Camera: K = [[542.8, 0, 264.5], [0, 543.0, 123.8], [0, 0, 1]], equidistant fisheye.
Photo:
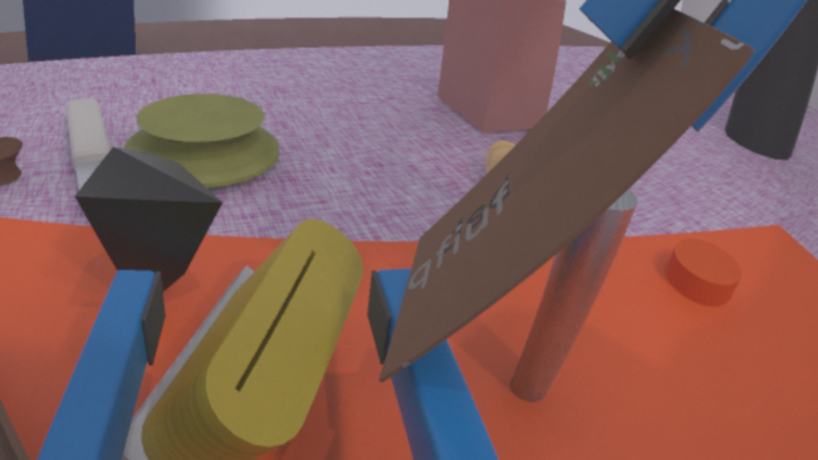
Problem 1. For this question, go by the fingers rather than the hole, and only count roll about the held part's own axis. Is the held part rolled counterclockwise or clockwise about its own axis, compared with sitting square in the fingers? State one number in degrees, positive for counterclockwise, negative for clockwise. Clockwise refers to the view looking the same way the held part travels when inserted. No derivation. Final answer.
+27.2

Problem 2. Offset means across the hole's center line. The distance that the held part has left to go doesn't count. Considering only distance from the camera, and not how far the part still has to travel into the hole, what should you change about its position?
Move it closer to the camera

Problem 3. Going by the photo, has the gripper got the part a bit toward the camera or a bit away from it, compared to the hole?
A bit away from the camera, 11 mm.

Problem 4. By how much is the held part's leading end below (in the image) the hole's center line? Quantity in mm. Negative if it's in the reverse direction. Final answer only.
+17

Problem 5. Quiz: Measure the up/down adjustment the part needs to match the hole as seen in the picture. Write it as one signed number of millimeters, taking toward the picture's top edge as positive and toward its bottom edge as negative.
+17 mm

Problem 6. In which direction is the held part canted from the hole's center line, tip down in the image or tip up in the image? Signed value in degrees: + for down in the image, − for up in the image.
0.0

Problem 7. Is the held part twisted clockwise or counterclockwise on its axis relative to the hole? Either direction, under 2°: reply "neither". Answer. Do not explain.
neither

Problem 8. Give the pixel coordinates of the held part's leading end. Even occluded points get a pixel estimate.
[404, 299]

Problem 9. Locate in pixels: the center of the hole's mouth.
[282, 311]

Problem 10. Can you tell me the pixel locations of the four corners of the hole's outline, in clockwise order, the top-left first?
[312, 251], [315, 254], [242, 388], [237, 384]

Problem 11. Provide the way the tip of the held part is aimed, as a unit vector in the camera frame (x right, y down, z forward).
[-0.52, 0.70, 0.50]

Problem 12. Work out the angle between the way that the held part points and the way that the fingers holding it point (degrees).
0.0°

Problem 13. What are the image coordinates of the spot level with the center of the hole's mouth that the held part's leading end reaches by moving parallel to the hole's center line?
[347, 343]

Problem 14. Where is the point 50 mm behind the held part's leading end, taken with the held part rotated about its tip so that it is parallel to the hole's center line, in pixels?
[566, 153]

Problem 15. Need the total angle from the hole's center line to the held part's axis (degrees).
0.0°

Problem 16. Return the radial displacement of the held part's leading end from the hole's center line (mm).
20 mm
